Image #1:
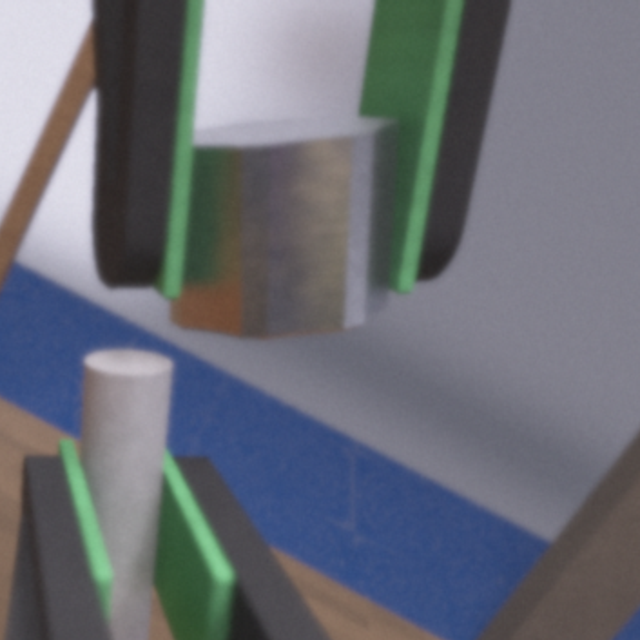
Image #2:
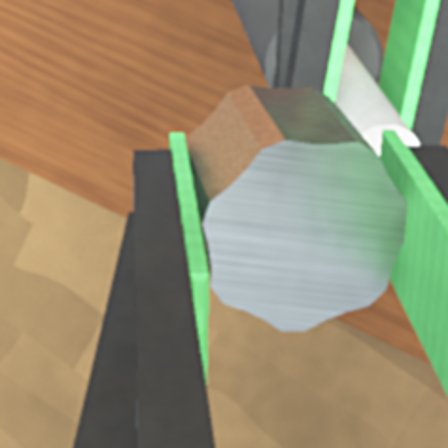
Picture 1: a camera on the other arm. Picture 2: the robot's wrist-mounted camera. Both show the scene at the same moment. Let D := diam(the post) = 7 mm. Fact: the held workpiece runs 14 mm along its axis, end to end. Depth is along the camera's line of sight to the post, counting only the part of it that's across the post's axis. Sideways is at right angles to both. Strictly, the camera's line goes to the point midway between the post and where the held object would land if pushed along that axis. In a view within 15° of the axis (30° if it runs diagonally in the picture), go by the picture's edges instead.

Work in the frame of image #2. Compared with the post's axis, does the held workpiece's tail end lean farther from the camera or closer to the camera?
Farther
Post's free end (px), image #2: [384, 160]
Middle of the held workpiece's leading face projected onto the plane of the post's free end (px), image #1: [266, 360]
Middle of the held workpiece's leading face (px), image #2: [267, 170]
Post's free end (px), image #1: [128, 361]
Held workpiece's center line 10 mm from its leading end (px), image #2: [295, 217]
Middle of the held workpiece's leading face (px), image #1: [273, 311]

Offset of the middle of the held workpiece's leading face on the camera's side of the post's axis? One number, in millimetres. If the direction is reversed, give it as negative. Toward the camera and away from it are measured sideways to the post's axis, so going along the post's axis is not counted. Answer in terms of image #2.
5.8

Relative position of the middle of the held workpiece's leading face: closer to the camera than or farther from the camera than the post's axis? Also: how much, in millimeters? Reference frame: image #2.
Closer, 5.8 mm
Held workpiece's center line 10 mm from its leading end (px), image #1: [275, 181]
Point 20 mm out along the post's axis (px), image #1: [147, 96]
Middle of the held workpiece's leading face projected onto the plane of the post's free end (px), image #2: [262, 155]

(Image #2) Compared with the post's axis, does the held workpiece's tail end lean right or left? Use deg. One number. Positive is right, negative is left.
4

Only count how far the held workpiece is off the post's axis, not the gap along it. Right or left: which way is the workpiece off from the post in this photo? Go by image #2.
It's off to the left.

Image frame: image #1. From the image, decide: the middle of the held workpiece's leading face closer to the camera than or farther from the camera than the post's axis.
Farther

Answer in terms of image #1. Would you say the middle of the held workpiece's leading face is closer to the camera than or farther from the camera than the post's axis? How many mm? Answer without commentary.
Farther, 3.0 mm
